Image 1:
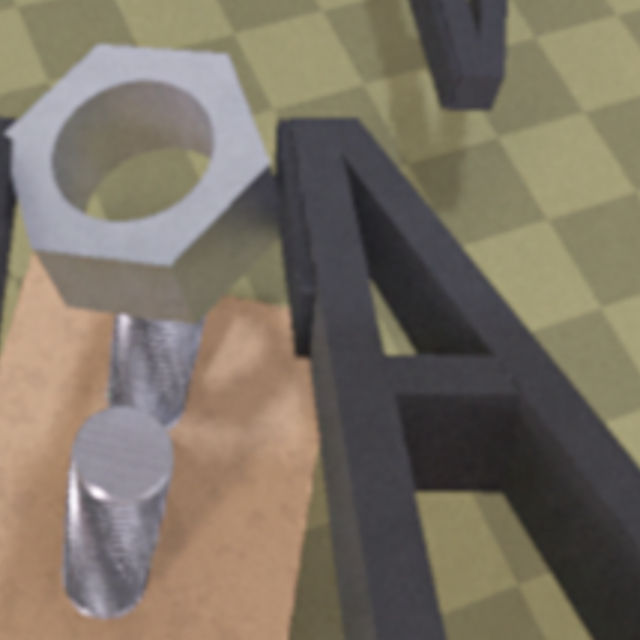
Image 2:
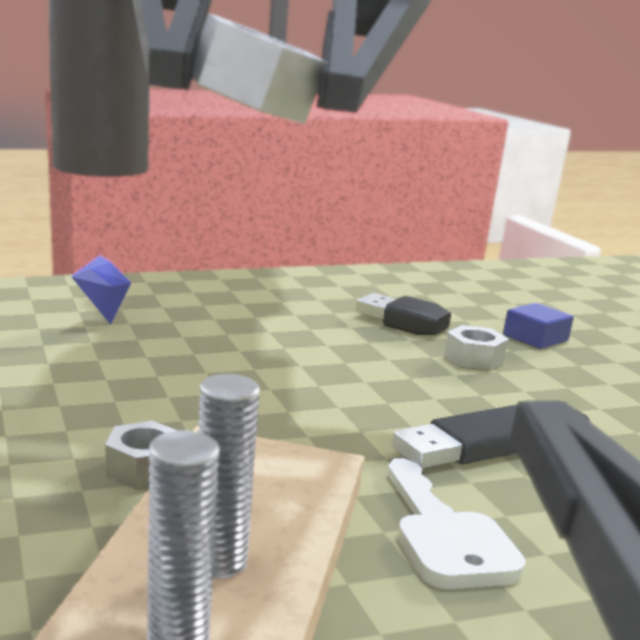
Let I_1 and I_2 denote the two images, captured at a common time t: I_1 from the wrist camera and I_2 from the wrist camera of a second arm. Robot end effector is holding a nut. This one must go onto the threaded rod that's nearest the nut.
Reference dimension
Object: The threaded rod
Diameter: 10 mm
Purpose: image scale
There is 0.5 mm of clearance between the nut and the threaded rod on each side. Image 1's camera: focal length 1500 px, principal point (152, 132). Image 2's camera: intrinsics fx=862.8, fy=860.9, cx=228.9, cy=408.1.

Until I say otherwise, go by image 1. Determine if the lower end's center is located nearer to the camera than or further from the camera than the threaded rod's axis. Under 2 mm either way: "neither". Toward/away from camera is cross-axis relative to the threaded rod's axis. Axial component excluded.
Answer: neither
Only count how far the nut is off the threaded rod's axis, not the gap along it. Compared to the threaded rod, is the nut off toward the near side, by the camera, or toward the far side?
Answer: Toward the near side, 1.2 mm.
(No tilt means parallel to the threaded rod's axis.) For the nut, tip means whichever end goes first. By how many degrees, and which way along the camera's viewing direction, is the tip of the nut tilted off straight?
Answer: 3° away from the camera
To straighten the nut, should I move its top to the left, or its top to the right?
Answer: Top to the right
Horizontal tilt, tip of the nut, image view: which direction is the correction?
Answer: Left
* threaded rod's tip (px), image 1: (123, 451)
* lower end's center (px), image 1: (160, 215)
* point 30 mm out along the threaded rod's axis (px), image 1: (146, 296)
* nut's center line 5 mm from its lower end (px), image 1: (144, 177)
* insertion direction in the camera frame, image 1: [-0.08, 0.57, 0.82]
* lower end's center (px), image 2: (246, 99)
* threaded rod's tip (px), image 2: (229, 385)
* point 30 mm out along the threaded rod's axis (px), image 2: (240, 198)
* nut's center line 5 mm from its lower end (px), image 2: (258, 63)
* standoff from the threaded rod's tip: 43.7 mm
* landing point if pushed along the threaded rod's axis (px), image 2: (230, 382)
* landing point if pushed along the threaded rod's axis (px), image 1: (122, 463)
